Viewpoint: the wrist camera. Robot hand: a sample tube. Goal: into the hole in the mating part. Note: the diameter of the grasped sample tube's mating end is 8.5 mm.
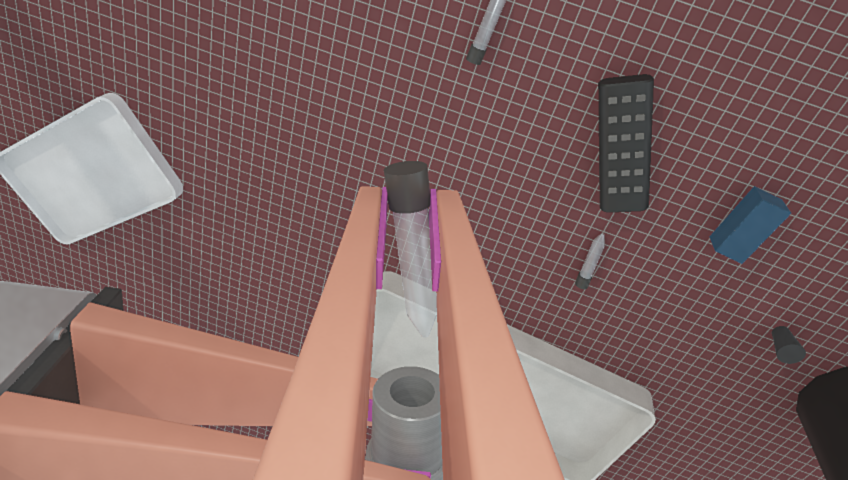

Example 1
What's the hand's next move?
Swing the sample tube's rear end 9° to the right, pivoting on its tip. Move the sample tube 2.5 mm to the left and 4.9 mm nearer to the camera. Then slide it straight in.
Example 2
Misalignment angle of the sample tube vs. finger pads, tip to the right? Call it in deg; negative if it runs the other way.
+9
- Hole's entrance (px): (412, 390)
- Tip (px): (425, 335)
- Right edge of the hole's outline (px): (434, 392)
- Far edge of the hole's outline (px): (413, 376)
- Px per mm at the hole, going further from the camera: 2.5
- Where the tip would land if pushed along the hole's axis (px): (422, 379)
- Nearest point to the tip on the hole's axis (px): (415, 345)
